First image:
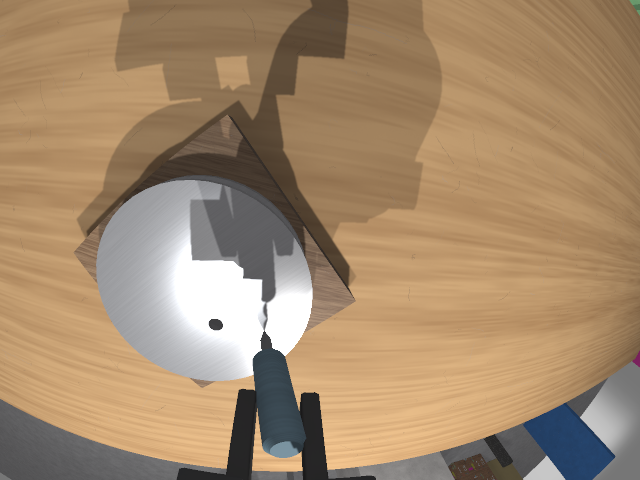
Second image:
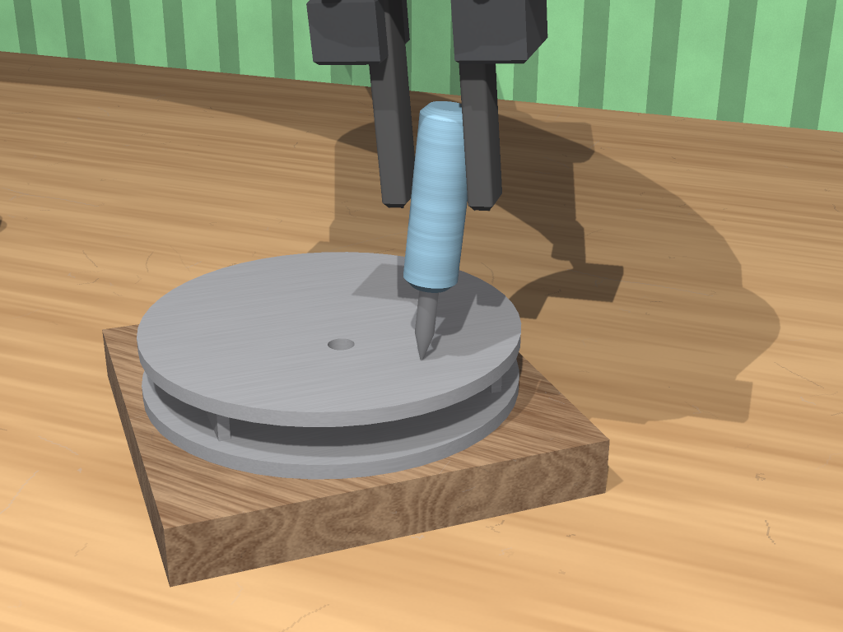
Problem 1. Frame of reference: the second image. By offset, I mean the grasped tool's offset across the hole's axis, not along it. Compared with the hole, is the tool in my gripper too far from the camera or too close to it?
It's too close to the camera.
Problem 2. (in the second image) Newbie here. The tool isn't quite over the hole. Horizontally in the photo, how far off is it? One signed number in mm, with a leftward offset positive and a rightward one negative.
-21.0 mm
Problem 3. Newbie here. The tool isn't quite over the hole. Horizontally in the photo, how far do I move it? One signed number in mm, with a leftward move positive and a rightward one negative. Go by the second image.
+21.0 mm
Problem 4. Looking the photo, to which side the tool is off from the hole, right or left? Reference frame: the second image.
Right
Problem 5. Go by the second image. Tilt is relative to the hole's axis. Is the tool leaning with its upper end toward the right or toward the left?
Its upper end is leaning toward the right.
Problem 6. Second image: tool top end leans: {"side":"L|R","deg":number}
{"side":"R","deg":5}
